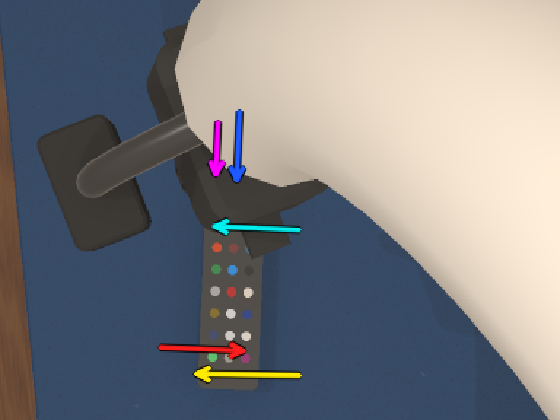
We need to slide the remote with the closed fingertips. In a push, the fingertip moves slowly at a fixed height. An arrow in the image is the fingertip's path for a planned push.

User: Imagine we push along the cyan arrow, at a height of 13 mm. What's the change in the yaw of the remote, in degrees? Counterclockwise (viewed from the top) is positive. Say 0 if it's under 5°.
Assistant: 27

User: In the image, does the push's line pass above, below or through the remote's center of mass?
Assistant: Above it

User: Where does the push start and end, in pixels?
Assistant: From [299, 229] to [215, 226]
